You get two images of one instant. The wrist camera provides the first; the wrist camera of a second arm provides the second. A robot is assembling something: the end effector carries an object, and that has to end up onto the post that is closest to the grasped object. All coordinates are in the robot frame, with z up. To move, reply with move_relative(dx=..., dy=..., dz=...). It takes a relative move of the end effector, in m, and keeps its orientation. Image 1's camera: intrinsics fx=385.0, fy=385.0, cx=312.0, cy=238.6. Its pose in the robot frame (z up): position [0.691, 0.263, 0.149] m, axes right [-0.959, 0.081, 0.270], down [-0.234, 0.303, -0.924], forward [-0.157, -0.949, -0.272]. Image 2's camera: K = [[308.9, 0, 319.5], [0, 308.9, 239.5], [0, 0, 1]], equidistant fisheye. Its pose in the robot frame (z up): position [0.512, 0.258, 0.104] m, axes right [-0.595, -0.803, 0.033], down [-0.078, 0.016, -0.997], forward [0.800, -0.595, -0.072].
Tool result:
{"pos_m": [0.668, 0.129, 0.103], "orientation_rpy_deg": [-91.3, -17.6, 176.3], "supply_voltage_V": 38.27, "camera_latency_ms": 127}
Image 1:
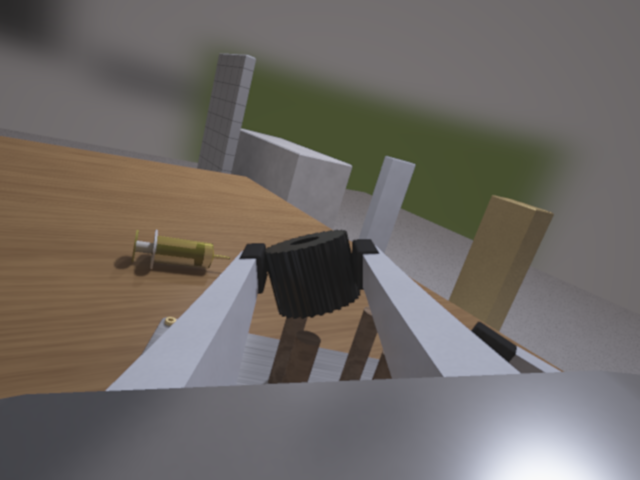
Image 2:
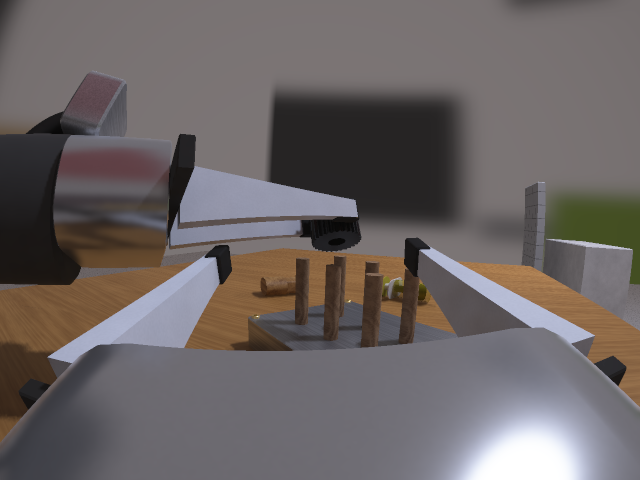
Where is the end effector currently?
[0.668, 0.129, 0.103]

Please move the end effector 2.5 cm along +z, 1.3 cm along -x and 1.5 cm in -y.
move_relative(dx=-0.013, dy=-0.015, dz=0.025)
